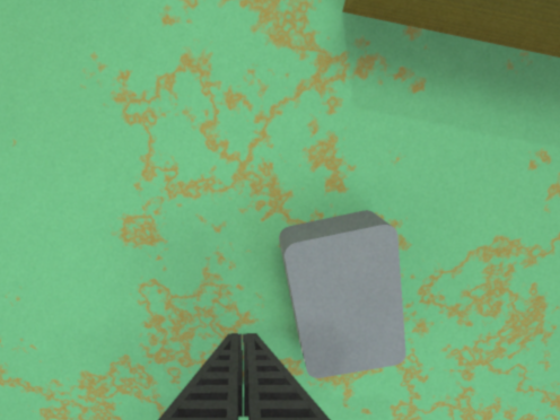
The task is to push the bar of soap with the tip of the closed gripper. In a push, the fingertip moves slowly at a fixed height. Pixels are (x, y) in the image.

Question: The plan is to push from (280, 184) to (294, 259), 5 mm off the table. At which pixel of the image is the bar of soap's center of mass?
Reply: (341, 296)

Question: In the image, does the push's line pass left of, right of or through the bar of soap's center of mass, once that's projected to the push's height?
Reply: Left of it

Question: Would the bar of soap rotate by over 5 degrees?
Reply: Yes
